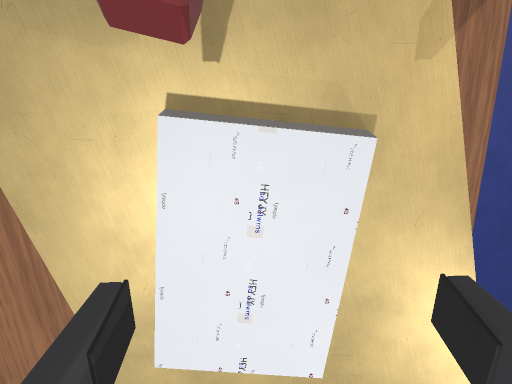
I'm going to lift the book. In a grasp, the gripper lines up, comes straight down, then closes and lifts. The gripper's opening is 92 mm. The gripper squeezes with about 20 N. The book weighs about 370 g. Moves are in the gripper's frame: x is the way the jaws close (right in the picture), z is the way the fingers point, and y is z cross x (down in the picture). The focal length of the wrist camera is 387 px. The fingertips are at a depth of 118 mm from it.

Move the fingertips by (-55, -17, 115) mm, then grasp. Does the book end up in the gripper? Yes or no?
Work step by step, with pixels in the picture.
Open fingertips: (86, 148) and (250, 146)
Their height above the table: 23 mm
Way in: clear.
Between the pads: nothing. They close 3 mm short of it.
Answer: No
